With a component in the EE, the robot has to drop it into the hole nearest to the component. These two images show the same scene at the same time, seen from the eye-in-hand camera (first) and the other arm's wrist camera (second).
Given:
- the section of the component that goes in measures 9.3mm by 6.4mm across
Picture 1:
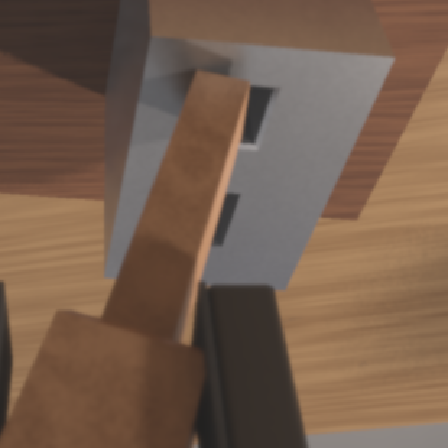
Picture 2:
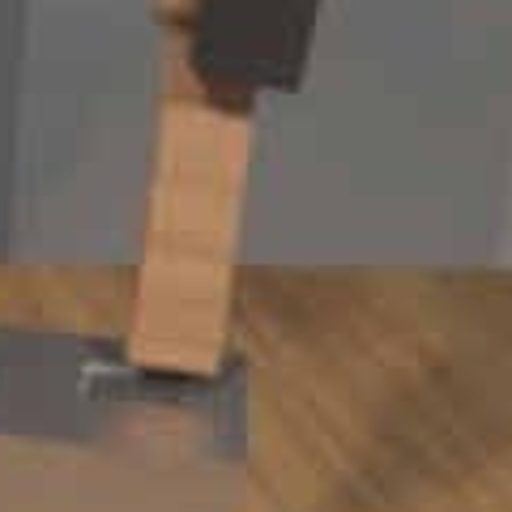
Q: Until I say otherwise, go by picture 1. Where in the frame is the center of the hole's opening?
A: (236, 117)
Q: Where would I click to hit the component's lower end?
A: (220, 103)
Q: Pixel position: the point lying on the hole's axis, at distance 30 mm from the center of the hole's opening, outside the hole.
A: (272, 336)
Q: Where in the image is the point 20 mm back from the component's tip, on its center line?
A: (179, 224)
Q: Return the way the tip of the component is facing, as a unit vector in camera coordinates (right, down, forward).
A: [0.32, -0.58, 0.75]
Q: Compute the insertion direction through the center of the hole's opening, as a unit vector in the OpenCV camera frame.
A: [0.01, -0.66, 0.75]
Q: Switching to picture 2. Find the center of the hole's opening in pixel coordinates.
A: (135, 385)
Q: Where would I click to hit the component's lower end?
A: (169, 367)
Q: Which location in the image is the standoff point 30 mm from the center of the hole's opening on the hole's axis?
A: (165, 112)
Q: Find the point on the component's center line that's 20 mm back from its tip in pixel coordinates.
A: (195, 182)
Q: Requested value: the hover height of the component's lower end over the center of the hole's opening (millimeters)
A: 1.3
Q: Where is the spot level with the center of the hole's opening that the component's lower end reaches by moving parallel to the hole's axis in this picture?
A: (168, 378)
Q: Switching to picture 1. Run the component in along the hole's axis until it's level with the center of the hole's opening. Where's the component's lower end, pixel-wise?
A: (218, 96)
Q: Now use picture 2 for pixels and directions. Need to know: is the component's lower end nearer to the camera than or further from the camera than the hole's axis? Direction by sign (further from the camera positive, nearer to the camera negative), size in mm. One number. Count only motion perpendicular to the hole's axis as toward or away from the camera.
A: 2.9
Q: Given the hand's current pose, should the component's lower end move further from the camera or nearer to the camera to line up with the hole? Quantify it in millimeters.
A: 2.9 mm nearer
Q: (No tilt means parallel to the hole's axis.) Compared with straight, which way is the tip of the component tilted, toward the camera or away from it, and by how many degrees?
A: Toward the camera, 18°
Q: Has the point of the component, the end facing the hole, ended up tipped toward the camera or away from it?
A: Toward the camera
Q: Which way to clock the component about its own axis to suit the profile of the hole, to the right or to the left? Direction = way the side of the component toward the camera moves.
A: left
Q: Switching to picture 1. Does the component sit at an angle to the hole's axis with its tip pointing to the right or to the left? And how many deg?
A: 17° right
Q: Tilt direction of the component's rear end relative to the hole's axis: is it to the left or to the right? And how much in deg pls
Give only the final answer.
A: 17° left
